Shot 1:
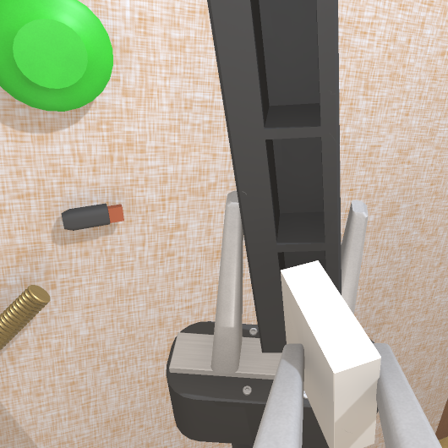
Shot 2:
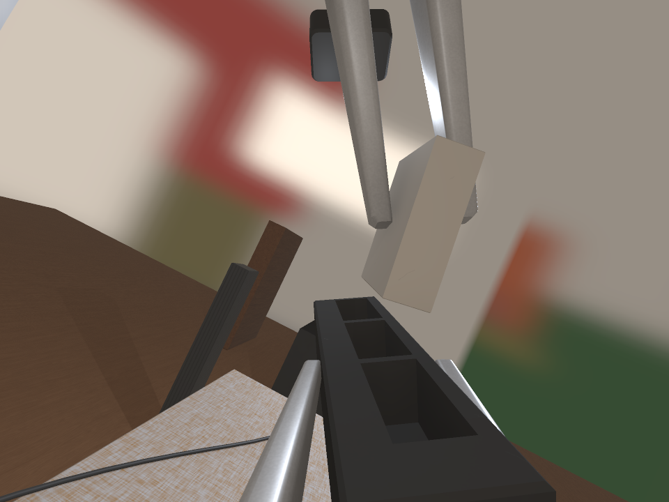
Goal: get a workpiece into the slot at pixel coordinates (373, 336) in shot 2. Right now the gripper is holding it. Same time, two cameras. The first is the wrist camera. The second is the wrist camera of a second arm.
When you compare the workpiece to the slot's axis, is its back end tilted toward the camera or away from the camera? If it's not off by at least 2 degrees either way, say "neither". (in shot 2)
Away
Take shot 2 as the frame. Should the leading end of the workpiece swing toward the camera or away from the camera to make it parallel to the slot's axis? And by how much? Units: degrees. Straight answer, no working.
Away, 5 degrees
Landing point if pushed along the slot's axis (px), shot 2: [393, 368]
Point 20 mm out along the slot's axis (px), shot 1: [295, 224]
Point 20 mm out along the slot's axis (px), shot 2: [371, 291]
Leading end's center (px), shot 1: [301, 307]
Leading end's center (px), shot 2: [390, 292]
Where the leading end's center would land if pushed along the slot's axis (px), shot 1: [302, 263]
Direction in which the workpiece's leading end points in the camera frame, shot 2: [-0.31, 0.95, 0.05]
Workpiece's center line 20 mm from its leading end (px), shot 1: [321, 345]
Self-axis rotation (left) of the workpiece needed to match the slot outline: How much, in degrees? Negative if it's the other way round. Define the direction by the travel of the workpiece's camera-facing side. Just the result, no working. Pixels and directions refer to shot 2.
-1
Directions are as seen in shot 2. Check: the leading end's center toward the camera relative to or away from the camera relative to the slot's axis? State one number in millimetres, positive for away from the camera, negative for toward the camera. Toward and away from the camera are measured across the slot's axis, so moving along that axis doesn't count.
-33.9
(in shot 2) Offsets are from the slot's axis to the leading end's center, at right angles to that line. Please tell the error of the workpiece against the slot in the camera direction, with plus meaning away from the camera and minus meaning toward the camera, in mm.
-33.9 mm
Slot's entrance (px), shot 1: [297, 195]
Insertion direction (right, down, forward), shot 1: [0.04, -0.54, 0.84]
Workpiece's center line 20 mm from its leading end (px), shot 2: [409, 235]
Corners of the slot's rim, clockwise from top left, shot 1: [265, 139], [321, 136], [325, 243], [276, 244]
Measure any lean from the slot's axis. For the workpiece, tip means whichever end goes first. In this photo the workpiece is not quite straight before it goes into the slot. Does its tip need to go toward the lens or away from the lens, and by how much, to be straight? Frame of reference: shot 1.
Toward the lens, 2°
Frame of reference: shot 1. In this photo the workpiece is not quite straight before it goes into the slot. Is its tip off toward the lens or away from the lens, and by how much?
Away from the lens, 2°
